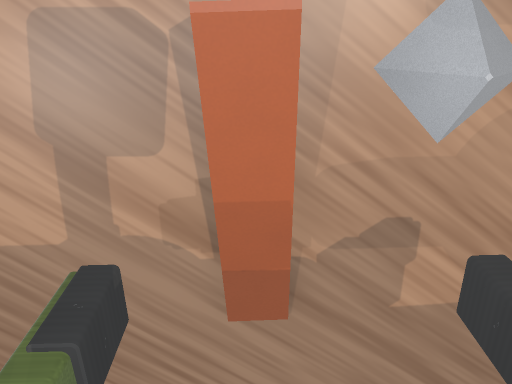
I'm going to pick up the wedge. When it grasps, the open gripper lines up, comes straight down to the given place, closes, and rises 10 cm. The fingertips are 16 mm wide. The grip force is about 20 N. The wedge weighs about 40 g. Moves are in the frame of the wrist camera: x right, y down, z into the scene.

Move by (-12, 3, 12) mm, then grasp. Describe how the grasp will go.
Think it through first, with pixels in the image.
Open fingertips: (94, 294) and (397, 286)
Their height above the table: 25 mm
Way in: clear.
Between the pads: nothing. They close 11 mm short of it.
Answer: The fingers miss it, and close on air.

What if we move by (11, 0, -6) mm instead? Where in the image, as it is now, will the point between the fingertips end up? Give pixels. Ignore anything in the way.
(340, 295)

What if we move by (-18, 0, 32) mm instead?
(231, 267)

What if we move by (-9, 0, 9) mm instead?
(257, 281)

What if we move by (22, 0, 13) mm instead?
(364, 278)

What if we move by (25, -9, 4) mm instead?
(383, 253)

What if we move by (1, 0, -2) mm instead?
(298, 291)
